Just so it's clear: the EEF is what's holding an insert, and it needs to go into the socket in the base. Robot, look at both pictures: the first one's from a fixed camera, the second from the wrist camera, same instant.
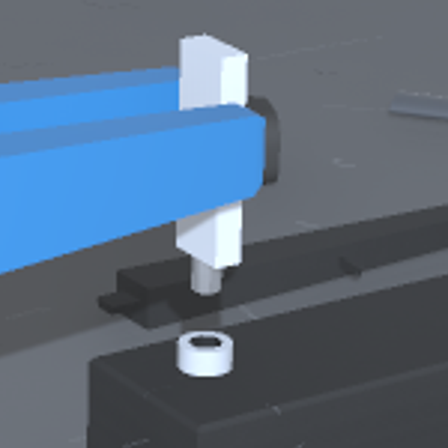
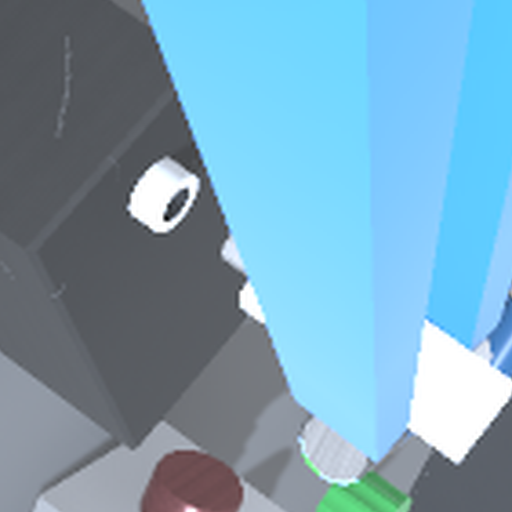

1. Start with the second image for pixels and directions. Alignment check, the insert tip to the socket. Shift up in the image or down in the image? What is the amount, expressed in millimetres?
Down, 0.2 mm

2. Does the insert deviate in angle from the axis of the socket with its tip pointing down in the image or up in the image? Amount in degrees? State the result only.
0°

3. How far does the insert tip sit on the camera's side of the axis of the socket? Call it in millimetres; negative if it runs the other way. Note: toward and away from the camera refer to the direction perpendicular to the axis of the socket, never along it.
-0.1

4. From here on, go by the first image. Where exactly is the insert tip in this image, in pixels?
(206, 288)

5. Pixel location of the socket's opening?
(205, 341)

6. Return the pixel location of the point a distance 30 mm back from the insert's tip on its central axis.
(213, 56)

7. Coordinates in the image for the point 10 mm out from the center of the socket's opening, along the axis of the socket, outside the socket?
(208, 267)

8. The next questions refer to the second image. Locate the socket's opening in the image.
(176, 204)

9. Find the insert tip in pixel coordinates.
(232, 242)

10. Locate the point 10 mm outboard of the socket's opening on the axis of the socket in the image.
(254, 260)

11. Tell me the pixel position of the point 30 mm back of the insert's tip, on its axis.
(475, 415)

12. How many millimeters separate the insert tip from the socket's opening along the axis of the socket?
7.0 mm

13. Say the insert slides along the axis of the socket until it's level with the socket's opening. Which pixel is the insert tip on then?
(177, 203)

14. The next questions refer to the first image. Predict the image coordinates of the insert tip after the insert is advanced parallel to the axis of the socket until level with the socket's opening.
(204, 341)
